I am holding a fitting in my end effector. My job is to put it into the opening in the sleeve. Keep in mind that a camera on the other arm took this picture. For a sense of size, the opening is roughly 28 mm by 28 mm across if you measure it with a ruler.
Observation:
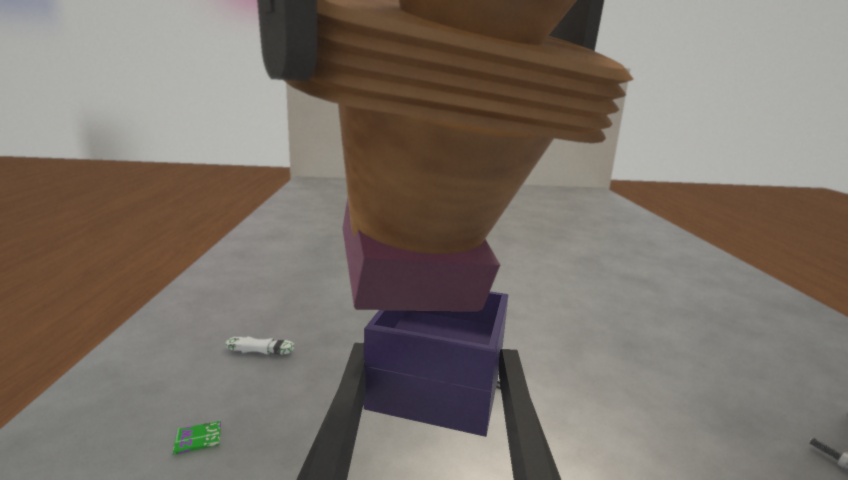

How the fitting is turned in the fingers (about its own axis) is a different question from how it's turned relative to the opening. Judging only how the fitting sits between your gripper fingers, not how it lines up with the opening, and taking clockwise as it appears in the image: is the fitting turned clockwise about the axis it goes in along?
Yes
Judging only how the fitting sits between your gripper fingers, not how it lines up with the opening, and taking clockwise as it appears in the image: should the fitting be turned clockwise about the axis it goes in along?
No
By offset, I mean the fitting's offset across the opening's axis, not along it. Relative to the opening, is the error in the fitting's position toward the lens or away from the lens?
Toward the lens
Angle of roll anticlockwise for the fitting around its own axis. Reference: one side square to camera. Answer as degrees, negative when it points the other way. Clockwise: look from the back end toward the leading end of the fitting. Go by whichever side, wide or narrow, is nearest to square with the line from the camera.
+20
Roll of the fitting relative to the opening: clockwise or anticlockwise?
anticlockwise
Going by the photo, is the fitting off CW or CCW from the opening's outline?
It's off 30° CCW.
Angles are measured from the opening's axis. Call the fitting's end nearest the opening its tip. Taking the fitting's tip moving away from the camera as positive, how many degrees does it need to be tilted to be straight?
-14°
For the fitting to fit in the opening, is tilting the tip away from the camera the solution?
No
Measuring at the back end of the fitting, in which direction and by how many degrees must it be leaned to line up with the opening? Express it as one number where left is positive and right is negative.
+11°
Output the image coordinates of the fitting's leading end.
[406, 270]
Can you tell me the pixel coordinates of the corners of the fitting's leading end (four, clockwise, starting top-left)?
[344, 234], [445, 241], [476, 311], [355, 309]
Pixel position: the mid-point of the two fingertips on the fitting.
[455, 88]
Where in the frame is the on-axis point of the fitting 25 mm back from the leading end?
[434, 167]
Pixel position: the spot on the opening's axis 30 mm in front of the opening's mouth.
[450, 197]
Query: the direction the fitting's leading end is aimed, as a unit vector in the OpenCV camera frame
[-0.23, 0.82, 0.52]
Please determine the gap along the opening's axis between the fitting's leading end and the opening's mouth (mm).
17
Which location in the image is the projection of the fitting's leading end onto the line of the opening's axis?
[446, 247]
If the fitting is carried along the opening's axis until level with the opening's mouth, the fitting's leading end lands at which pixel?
[404, 339]
